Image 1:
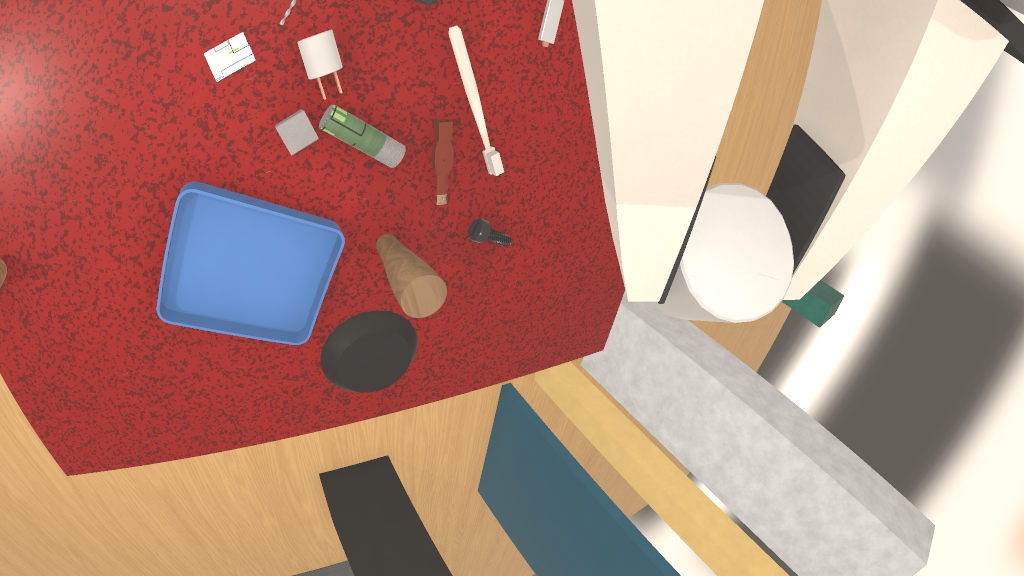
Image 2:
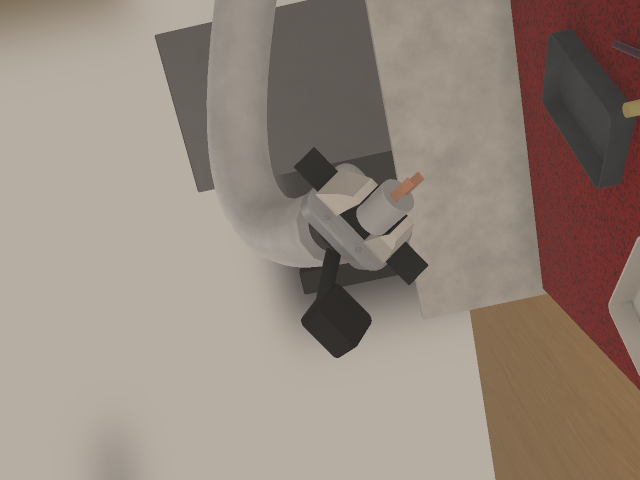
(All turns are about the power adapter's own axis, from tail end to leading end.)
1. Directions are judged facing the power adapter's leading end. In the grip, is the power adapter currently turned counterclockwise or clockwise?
Clockwise
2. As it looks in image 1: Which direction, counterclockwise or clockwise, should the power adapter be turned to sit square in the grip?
Clockwise
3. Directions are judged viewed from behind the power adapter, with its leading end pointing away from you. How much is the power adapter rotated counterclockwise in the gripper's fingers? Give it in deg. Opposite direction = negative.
13
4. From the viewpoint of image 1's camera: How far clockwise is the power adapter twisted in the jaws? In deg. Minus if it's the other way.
-13
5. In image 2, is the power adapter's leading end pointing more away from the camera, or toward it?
Toward
